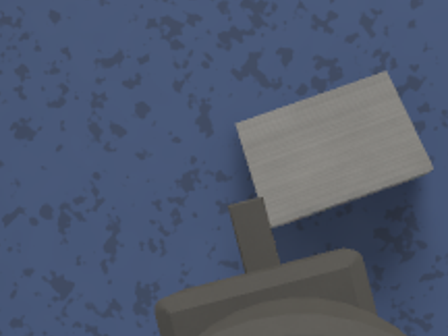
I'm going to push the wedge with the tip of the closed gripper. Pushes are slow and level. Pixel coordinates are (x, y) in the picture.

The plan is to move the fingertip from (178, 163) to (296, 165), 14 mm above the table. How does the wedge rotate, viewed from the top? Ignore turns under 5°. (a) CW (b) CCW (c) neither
c
